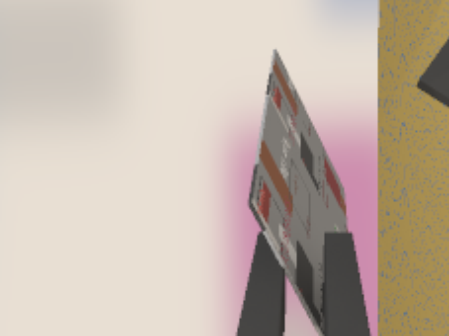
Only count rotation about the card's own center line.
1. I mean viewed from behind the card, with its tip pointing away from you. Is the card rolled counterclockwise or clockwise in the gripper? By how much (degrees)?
counterclockwise, 25 deg

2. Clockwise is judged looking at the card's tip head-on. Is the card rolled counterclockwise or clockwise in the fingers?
clockwise

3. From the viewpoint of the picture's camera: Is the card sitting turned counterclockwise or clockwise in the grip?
counterclockwise
